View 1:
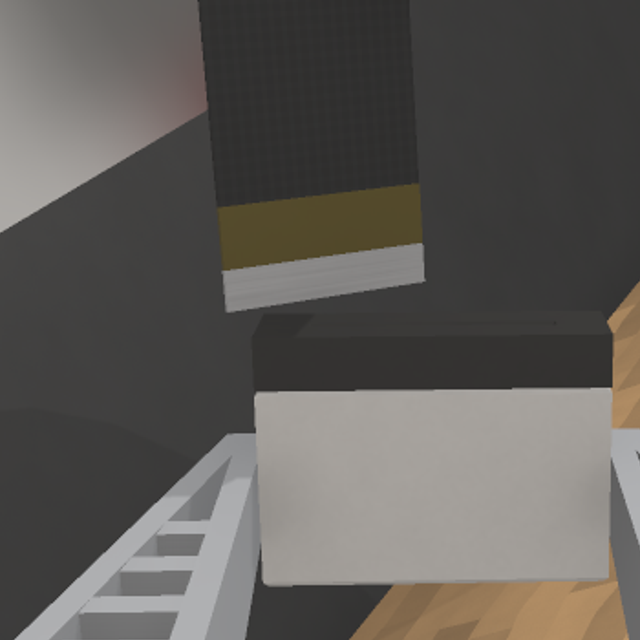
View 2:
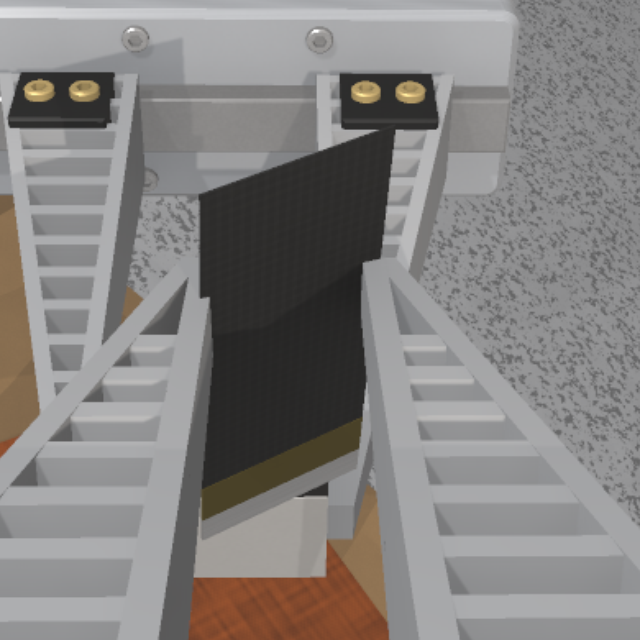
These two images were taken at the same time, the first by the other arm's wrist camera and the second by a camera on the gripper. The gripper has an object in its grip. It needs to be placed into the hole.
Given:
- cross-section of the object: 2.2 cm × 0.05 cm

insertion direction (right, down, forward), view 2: [-0.02, 0.70, 0.72]
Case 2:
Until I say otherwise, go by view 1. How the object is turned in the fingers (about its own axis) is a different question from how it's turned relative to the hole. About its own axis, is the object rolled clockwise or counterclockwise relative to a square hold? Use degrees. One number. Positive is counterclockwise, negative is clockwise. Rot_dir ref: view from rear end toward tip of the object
31
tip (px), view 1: (328, 296)
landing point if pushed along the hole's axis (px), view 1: (328, 303)
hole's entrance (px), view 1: (432, 323)
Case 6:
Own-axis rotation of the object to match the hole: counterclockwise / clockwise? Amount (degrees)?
clockwise, 31°
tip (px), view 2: (280, 502)
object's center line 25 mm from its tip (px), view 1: (309, 35)
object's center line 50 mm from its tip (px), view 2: (298, 197)
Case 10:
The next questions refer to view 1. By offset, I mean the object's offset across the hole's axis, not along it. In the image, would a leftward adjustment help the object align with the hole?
No
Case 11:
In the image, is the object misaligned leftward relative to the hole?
Yes
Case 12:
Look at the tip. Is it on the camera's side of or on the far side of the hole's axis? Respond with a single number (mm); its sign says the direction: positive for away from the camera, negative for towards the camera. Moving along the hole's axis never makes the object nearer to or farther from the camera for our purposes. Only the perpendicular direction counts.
10.9
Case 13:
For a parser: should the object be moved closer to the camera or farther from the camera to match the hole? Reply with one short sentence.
It should be moved closer to the camera.
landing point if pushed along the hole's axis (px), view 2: (280, 505)
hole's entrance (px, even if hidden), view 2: (200, 438)
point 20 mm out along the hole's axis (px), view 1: (429, 104)
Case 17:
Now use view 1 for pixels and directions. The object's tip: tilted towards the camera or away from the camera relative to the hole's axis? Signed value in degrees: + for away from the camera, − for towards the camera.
0
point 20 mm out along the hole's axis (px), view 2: (193, 332)
